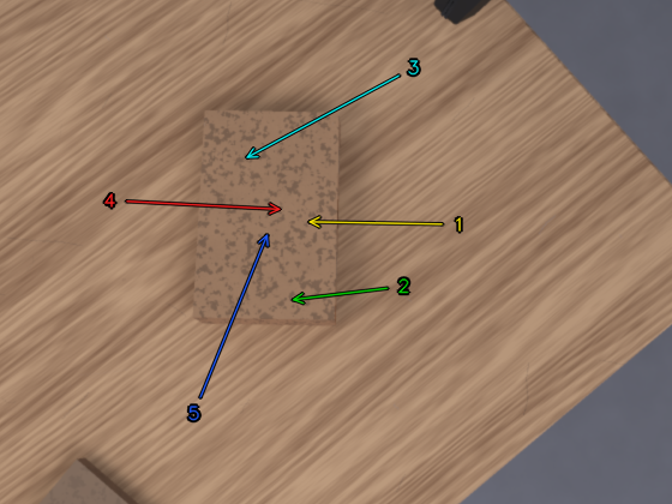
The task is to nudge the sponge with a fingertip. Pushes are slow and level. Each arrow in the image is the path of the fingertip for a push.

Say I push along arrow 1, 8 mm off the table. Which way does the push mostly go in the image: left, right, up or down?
left

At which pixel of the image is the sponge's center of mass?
(270, 218)

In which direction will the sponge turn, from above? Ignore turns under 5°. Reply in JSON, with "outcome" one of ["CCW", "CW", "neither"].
{"outcome": "neither"}
